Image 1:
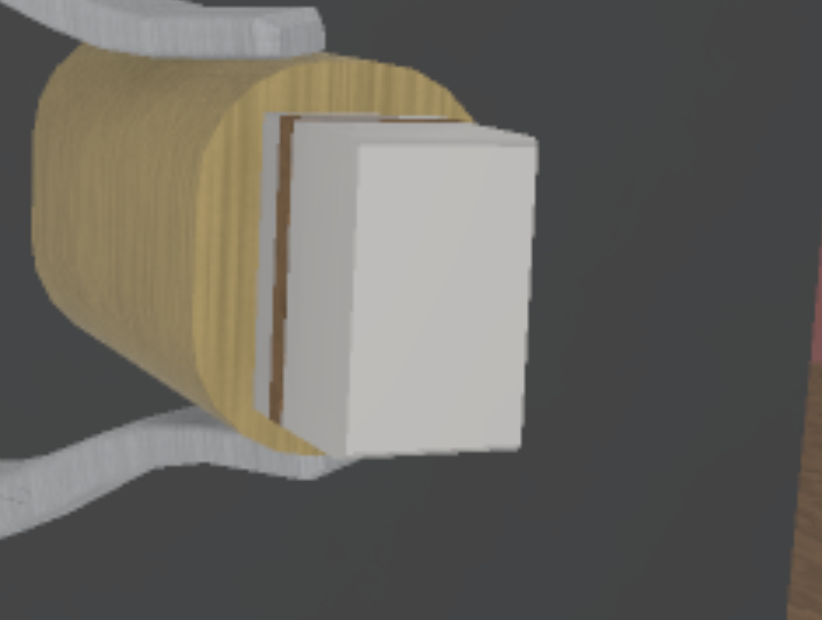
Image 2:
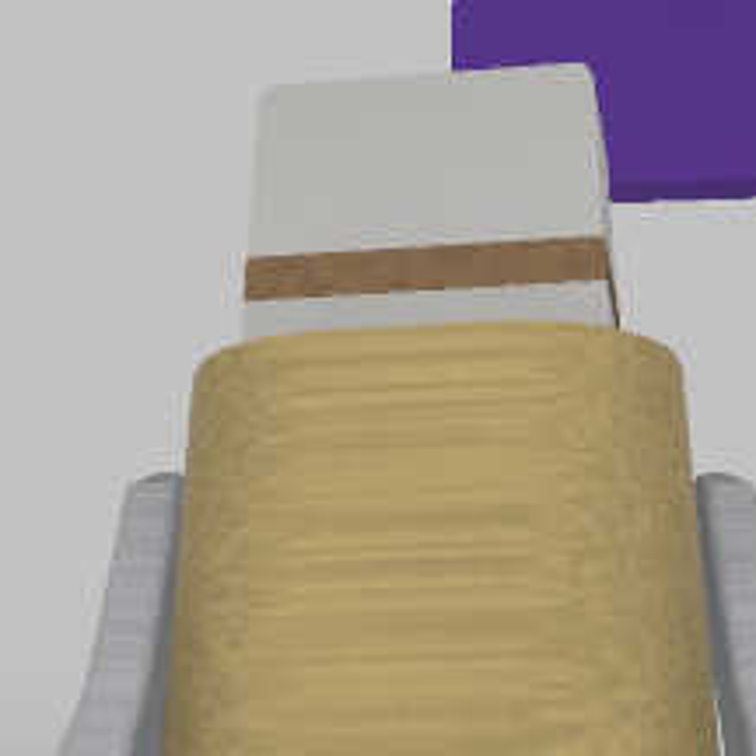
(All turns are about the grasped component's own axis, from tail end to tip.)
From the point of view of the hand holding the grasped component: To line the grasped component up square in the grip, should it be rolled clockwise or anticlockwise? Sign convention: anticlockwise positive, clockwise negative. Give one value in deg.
-9
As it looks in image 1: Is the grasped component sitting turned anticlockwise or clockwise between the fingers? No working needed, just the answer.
clockwise
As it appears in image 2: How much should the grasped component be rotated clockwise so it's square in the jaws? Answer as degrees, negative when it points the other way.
9
